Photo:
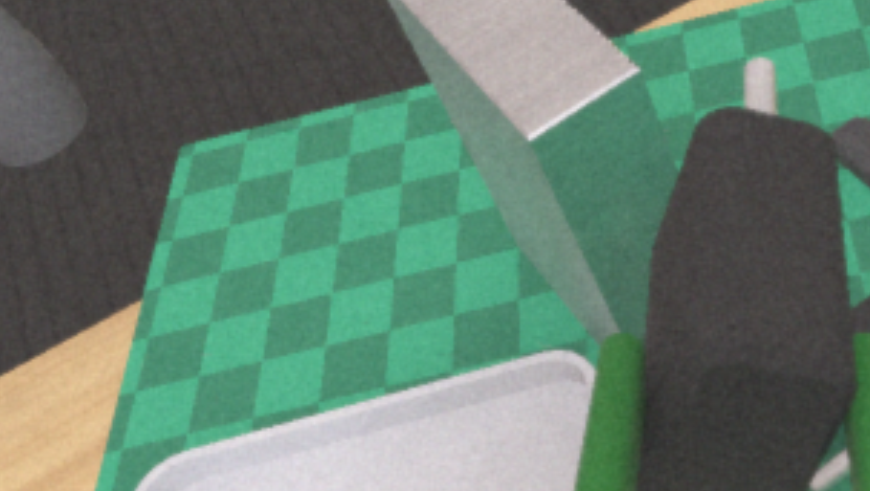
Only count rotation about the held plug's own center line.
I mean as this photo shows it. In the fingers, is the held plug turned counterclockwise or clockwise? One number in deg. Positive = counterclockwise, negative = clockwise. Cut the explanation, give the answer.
-17

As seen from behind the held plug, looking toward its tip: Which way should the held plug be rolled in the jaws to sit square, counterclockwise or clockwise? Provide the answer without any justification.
Counterclockwise

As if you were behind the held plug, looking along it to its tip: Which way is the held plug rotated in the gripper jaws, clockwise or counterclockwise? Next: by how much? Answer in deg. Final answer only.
17 degrees clockwise
